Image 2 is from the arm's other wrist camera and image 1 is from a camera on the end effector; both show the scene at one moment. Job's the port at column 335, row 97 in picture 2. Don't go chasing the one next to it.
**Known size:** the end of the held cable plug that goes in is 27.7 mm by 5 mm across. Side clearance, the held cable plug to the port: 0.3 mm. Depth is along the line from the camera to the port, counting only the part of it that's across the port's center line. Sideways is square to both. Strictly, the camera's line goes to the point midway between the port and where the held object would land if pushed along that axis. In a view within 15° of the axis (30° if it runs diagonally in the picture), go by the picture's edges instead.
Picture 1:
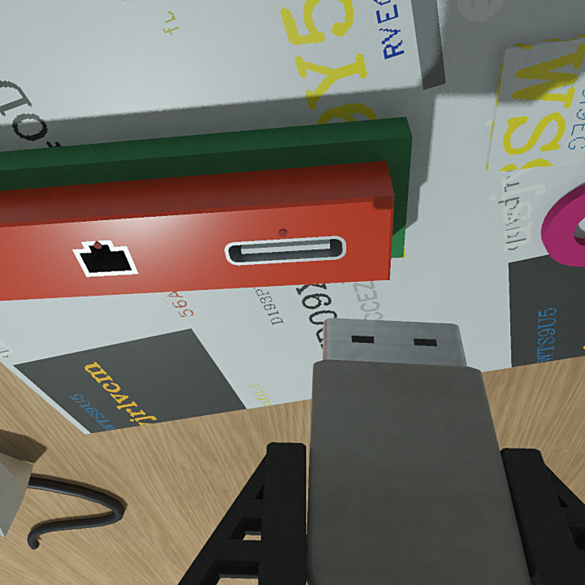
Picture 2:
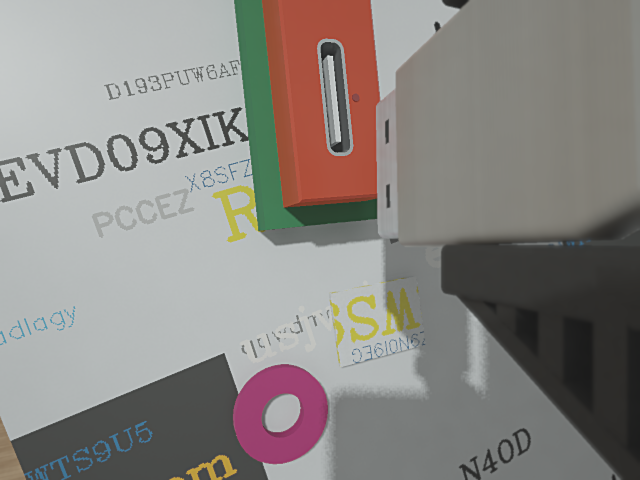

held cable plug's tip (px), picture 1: (390, 327)
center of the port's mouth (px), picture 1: (285, 250)
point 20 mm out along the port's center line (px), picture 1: (281, 308)
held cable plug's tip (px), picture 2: (387, 170)
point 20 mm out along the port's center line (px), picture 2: (369, 67)
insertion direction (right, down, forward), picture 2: [-0.33, 0.01, 0.94]
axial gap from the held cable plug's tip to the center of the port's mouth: 25.8 mm
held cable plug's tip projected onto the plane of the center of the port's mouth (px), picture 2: (339, 186)
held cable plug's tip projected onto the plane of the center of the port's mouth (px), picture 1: (378, 249)
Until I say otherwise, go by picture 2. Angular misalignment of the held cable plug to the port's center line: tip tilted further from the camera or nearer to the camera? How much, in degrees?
further, 2.2°
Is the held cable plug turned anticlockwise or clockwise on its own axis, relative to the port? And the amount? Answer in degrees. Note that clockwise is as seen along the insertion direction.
clockwise, 6.0°
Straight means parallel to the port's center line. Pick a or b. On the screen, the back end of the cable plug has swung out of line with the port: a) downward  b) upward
b
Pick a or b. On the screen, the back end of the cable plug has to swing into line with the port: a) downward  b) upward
a
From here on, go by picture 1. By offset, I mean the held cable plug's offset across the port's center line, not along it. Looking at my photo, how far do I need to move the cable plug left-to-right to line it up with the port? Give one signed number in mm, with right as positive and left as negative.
-22.9 mm
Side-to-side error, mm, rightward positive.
22.9 mm
